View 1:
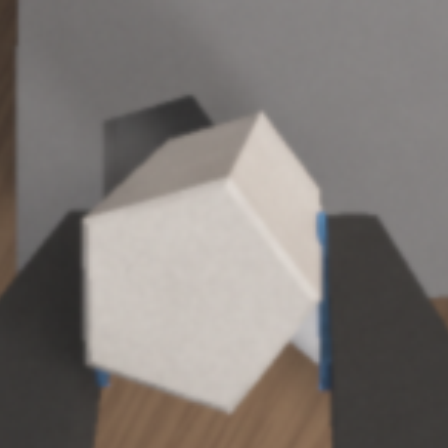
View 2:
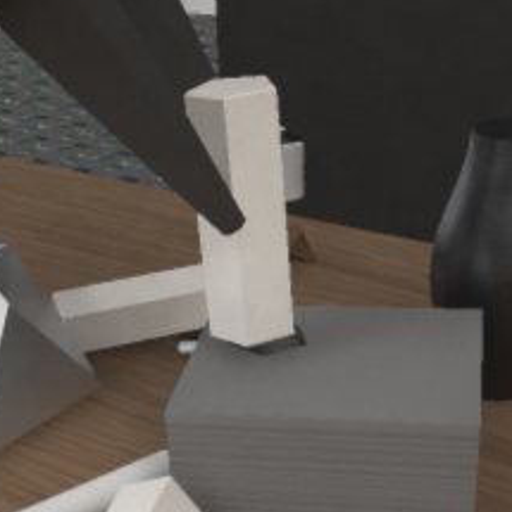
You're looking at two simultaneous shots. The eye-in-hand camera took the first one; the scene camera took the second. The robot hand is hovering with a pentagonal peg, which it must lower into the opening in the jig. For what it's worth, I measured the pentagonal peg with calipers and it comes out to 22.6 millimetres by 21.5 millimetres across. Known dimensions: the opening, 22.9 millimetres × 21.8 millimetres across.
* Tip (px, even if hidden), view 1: (236, 189)
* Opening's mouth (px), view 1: (167, 169)
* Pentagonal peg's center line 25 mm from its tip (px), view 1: (222, 220)
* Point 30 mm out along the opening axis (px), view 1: (142, 190)
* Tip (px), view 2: (254, 330)
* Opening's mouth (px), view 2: (268, 337)
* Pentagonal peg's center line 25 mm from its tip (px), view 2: (246, 241)
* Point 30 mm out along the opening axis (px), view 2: (265, 235)
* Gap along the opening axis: 7.0 mm
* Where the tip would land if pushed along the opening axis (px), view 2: (255, 354)
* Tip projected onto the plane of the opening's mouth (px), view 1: (238, 184)
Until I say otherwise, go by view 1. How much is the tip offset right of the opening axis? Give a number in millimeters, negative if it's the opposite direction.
10.6
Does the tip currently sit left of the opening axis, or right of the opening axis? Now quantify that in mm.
10.6 mm right
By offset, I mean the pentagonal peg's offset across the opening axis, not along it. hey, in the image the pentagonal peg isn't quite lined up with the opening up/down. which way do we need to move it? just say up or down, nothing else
up
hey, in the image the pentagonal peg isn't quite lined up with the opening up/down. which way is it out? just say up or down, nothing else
down
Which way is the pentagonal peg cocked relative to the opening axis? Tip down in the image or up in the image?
Up
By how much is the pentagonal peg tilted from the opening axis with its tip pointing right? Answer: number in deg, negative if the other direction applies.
1.4
